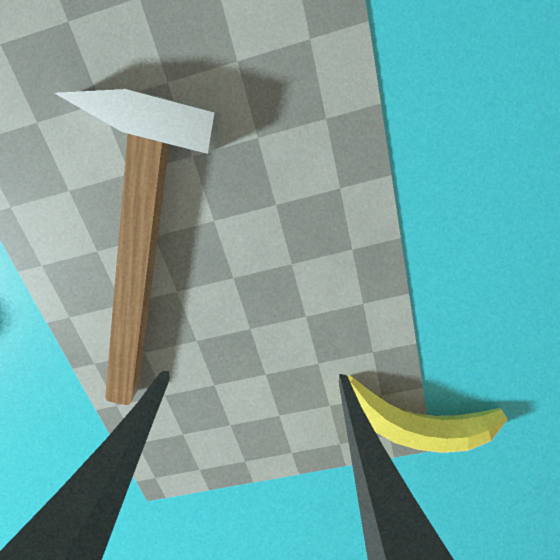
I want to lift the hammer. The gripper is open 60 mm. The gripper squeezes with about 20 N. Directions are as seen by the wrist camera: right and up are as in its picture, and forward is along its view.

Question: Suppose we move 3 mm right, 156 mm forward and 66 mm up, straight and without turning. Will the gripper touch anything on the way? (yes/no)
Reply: yes

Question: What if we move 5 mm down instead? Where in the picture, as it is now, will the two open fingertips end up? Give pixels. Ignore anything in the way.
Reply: (169, 389) and (338, 393)

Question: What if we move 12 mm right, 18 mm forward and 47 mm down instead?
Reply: (211, 481) and (361, 485)

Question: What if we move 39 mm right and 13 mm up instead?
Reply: (278, 336) and (448, 339)

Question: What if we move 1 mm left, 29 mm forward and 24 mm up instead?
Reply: (185, 301) and (325, 303)

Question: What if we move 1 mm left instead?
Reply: (166, 374) and (336, 377)

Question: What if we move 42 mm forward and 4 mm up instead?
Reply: (195, 343) and (325, 345)
